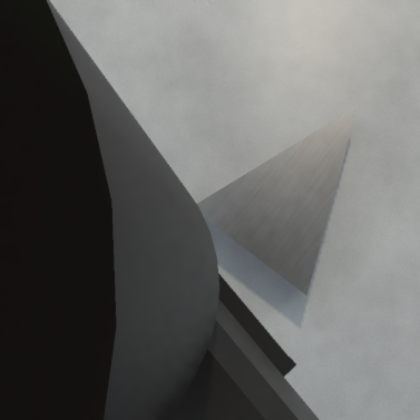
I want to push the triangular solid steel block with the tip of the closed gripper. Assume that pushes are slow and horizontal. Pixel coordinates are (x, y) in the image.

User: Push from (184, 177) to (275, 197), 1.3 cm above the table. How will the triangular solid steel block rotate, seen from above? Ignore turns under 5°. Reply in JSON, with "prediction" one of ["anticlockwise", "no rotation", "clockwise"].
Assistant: {"prediction": "anticlockwise"}
